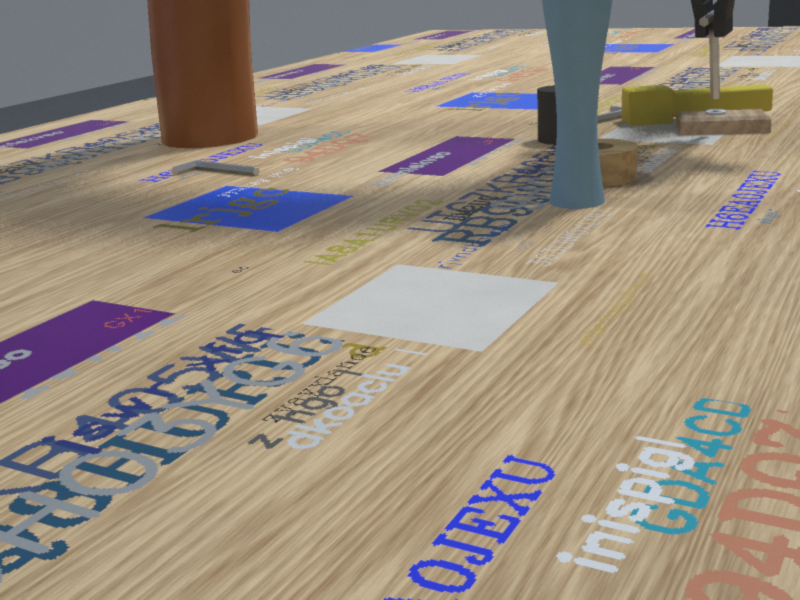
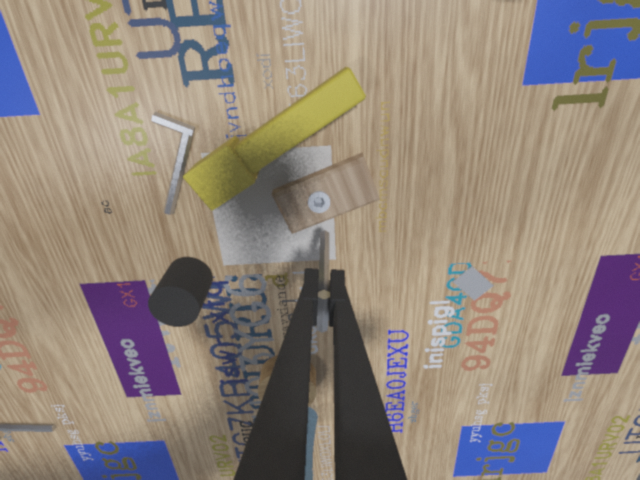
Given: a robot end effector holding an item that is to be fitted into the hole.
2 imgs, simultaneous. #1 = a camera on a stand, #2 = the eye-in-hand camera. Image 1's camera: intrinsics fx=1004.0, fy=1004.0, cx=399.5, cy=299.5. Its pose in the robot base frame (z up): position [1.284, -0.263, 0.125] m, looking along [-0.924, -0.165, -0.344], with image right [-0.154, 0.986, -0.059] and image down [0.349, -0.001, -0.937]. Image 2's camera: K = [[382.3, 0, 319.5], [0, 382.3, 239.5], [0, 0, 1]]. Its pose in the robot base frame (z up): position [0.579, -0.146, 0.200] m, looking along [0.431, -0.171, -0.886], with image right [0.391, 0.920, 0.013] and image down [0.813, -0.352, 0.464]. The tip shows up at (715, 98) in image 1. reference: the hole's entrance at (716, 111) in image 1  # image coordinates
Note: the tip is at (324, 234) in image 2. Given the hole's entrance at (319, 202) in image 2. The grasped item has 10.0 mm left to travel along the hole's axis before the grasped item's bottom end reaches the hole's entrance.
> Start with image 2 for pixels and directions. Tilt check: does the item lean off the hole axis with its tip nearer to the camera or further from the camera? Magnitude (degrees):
nearer, 7.0 degrees
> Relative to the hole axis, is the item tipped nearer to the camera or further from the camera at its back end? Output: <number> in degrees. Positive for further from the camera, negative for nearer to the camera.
7.0
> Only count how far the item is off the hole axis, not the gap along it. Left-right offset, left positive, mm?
-2 mm
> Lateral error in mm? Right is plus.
2 mm
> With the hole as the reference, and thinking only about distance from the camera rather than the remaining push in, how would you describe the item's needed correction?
Closer to the camera
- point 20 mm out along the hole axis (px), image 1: (717, 77)
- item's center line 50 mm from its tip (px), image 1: (713, 12)
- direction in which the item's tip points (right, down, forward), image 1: [0.15, 0.89, 0.42]
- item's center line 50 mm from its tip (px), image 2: (323, 301)
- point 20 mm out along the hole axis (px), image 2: (319, 218)
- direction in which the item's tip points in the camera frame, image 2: [0.02, -0.57, 0.82]
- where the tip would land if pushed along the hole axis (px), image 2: (324, 226)
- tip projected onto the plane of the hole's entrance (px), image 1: (714, 115)
